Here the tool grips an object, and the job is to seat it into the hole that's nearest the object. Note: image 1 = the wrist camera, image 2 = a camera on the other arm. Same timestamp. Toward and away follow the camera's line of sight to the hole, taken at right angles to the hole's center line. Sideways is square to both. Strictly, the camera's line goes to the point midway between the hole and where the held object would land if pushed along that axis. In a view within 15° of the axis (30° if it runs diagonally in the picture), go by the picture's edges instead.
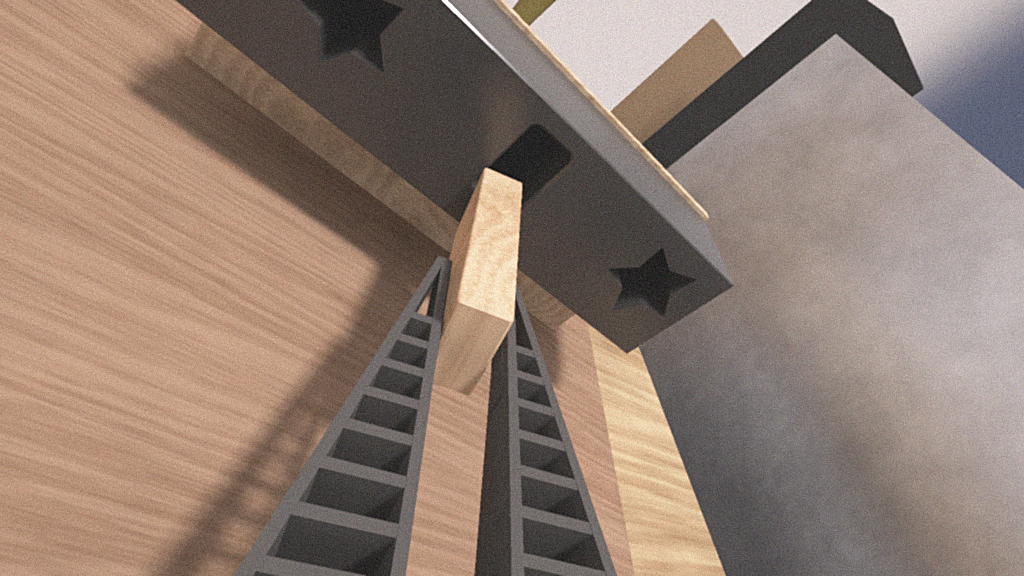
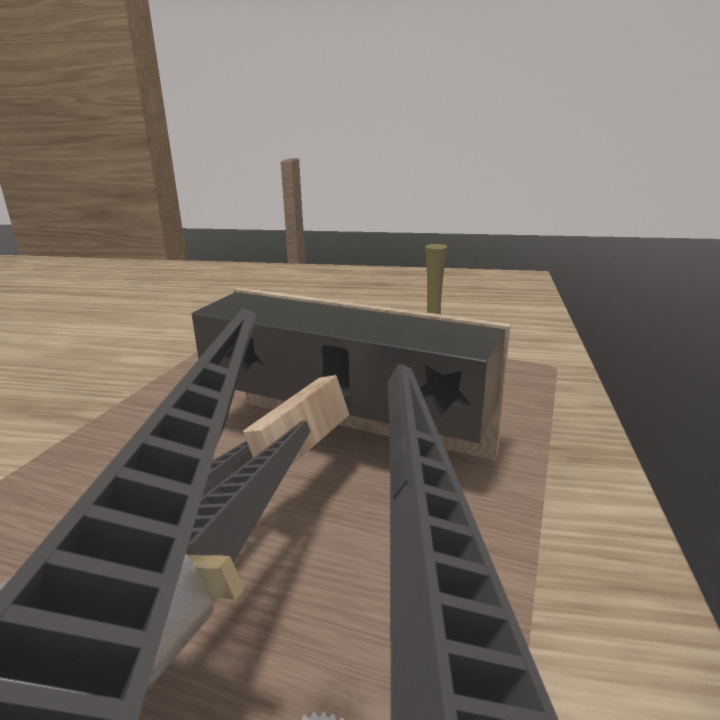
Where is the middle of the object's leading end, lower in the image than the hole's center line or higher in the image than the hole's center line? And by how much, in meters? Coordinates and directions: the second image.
lower, 0.0109 m

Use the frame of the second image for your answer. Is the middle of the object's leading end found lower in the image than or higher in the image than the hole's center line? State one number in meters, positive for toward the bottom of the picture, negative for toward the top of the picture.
0.0109

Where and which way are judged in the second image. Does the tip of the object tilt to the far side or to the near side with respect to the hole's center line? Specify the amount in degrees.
near side, 0.8°

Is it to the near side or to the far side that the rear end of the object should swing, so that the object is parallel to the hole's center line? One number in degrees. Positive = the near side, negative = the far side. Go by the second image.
0.8

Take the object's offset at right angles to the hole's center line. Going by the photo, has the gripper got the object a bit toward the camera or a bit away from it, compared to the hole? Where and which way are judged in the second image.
A bit away from the camera, 11.7 mm.

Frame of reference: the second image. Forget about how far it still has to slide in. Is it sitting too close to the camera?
No

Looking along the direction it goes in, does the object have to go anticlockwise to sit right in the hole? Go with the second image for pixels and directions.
No

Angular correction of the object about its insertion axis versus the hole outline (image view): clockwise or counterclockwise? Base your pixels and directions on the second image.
clockwise

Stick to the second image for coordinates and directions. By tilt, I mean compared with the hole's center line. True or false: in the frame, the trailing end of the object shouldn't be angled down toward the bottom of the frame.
False

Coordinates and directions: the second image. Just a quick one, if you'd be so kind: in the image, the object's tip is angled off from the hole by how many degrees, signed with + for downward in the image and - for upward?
+4.1°

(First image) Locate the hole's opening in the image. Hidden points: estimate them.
x=521, y=173

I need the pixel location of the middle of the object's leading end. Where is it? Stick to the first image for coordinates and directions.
x=488, y=208

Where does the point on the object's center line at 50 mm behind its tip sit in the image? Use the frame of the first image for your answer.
x=473, y=295

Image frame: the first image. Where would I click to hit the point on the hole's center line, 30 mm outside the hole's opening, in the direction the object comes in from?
x=520, y=222

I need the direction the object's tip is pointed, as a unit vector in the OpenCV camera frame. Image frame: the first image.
[0.04, -0.57, 0.82]

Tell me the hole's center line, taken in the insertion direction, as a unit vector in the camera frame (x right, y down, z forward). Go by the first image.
[0.02, -0.62, 0.78]

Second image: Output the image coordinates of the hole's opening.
x=335, y=370

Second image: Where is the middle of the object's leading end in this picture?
x=334, y=396

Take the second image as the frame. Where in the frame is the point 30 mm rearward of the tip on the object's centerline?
x=307, y=417

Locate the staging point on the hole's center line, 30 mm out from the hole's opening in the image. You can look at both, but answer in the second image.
x=310, y=392

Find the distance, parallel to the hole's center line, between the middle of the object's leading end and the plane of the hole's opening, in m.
0.0026 m

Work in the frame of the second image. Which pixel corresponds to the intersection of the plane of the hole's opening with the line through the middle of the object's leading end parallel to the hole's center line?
x=336, y=394

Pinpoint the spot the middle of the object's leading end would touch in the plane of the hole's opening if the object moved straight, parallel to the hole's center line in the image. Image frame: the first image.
x=488, y=204

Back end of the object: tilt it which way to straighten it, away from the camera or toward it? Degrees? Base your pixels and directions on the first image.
Away from the camera, 4.0°

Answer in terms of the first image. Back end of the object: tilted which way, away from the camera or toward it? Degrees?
Toward the camera, 4.0°
